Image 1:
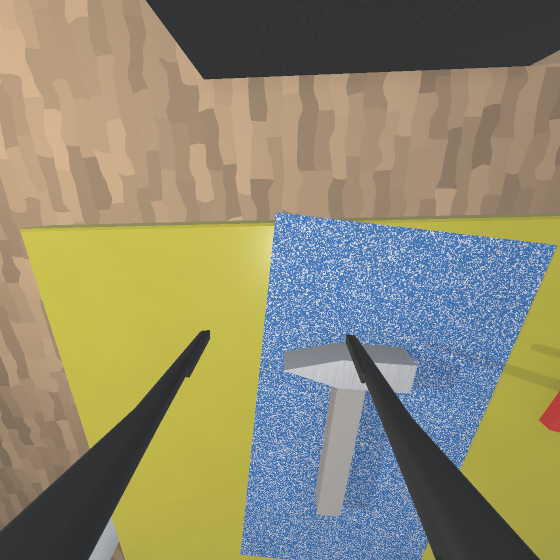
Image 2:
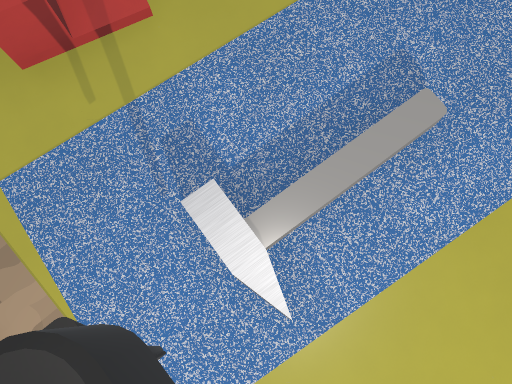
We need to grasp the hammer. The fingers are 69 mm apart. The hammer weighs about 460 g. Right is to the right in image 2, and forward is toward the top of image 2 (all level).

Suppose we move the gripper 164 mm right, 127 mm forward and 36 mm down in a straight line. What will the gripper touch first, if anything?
Nothing
